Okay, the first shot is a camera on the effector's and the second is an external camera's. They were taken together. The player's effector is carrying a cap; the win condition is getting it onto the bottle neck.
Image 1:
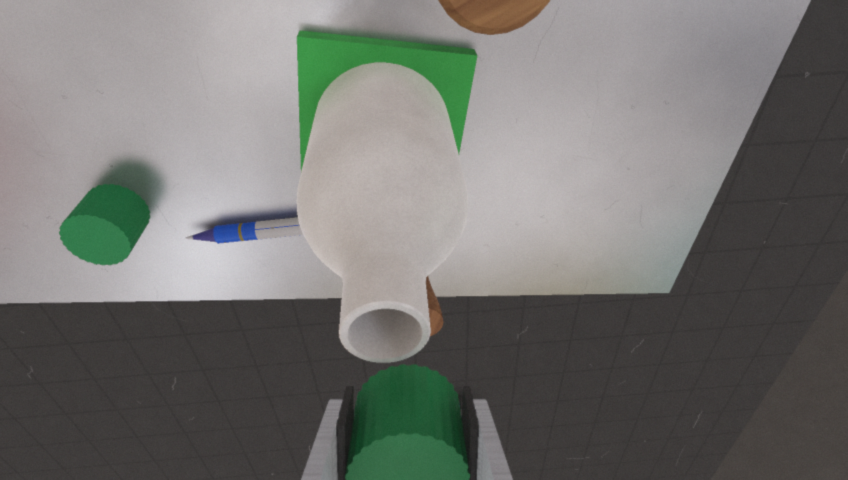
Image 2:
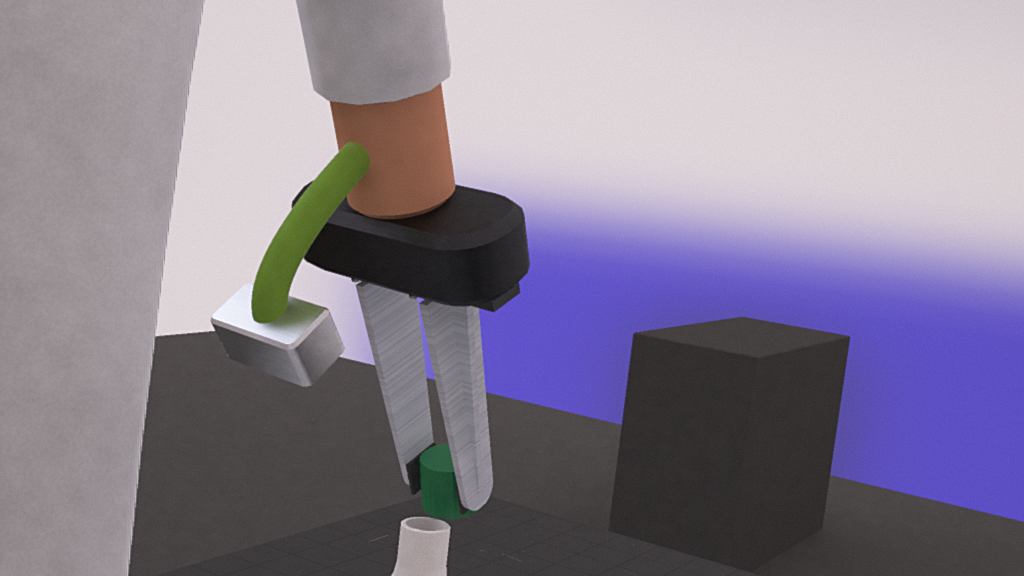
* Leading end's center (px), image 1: x=407, y=407
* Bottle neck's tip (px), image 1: x=385, y=334
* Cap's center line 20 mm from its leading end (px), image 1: x=407, y=462
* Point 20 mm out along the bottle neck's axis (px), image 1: x=385, y=402
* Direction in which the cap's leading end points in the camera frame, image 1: [-0.03, -0.38, 0.92]
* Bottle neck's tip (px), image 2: x=425, y=524
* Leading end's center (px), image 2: x=451, y=503
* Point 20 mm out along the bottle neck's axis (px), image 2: x=430, y=483
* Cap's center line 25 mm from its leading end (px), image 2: x=450, y=458
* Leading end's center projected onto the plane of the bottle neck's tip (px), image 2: x=450, y=511
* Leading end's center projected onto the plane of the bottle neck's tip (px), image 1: x=406, y=394
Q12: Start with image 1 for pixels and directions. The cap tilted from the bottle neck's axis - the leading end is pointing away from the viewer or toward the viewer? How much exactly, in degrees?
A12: Away, 16°
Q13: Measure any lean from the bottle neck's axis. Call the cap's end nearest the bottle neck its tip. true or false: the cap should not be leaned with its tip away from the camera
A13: true
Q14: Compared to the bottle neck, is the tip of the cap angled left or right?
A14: Right.
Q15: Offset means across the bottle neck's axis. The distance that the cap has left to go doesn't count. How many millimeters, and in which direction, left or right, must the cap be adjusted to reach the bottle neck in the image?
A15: 5.4 mm, left
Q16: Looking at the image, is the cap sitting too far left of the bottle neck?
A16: No
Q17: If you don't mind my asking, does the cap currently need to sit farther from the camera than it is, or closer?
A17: closer
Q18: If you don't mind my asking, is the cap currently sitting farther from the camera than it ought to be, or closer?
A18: farther
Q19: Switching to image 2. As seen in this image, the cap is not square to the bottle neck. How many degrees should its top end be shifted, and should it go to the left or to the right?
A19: 8 degrees, to the right
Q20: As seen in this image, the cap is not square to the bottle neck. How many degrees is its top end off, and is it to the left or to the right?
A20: 8 degrees, to the left
